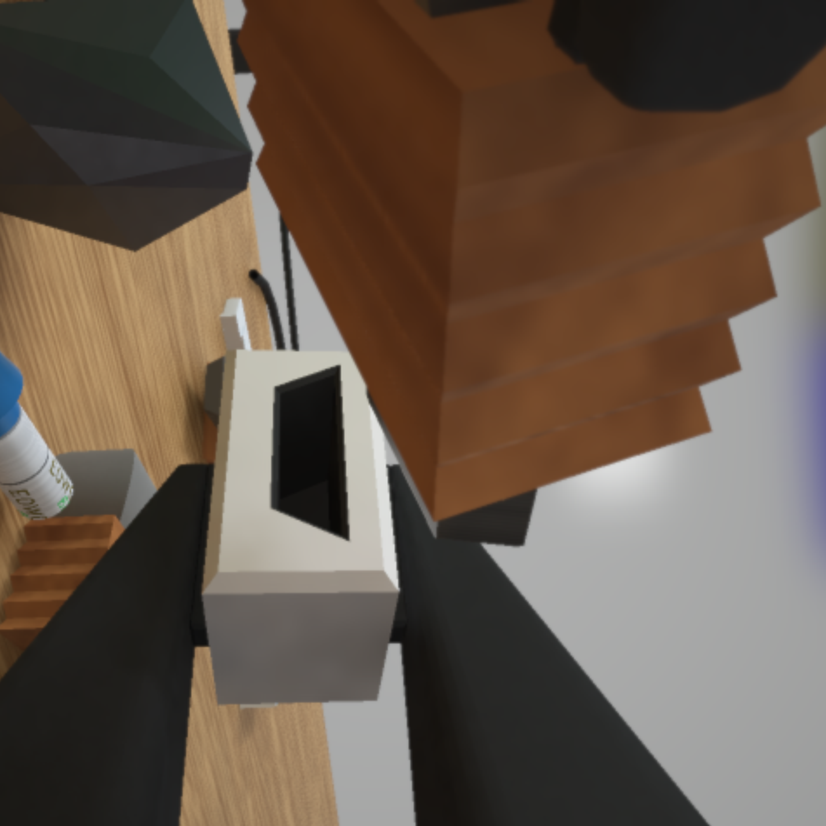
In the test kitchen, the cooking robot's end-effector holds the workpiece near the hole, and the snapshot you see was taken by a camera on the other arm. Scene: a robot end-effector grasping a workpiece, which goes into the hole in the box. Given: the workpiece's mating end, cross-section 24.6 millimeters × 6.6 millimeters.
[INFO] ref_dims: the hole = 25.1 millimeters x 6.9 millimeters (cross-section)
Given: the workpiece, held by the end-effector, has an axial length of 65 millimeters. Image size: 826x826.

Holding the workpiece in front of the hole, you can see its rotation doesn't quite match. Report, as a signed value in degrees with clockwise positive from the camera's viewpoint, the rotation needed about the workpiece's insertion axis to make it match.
+16 degrees

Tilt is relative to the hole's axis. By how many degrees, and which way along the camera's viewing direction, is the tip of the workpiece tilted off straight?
4° away from the camera

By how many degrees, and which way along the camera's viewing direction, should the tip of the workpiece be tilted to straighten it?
4° toward the camera

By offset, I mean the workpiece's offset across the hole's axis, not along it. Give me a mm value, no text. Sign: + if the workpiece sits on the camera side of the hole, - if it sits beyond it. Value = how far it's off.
10.9

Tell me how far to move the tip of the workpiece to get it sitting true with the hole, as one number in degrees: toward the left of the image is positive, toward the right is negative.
6°

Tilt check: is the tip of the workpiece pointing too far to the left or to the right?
right

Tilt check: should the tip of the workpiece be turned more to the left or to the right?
left

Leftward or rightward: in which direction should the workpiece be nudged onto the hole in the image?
Leftward
